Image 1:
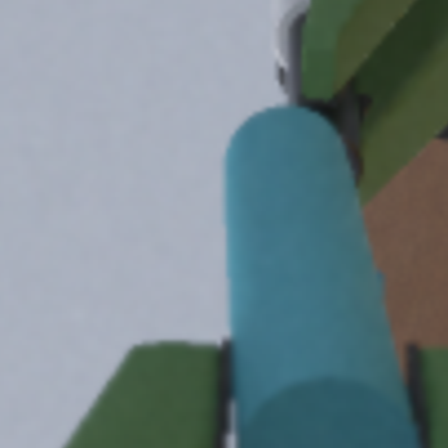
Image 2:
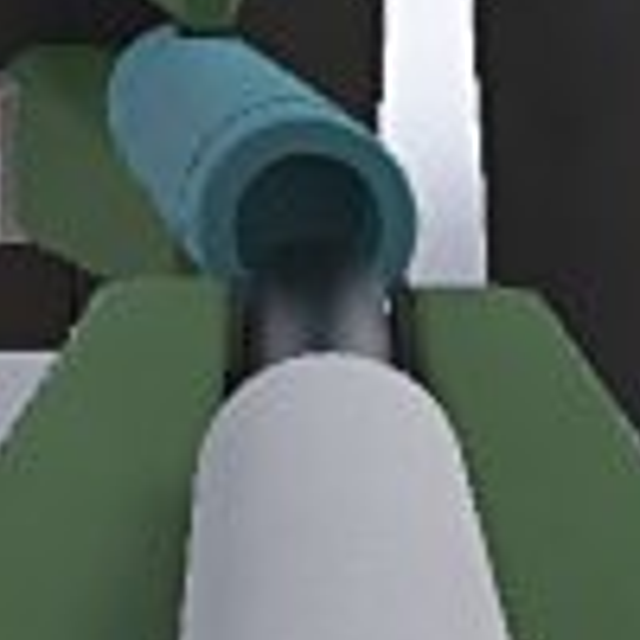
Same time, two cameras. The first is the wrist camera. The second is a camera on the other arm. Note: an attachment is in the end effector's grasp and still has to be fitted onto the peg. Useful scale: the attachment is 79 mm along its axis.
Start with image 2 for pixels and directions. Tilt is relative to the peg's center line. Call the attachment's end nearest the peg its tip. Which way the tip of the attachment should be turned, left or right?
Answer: It should be turned to the left.
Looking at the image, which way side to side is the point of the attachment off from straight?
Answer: Right
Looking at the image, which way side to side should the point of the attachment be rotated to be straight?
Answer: Left
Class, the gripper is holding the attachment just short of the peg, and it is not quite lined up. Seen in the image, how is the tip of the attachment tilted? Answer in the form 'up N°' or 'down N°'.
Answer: up 2°
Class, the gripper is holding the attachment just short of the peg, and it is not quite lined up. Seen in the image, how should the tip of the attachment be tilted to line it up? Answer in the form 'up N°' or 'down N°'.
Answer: down 2°
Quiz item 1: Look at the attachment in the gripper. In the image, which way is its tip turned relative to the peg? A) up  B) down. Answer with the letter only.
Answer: A
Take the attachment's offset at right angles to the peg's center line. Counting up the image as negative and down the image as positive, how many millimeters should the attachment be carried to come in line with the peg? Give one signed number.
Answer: +4 mm
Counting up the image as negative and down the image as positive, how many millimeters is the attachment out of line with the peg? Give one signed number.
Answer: -4 mm
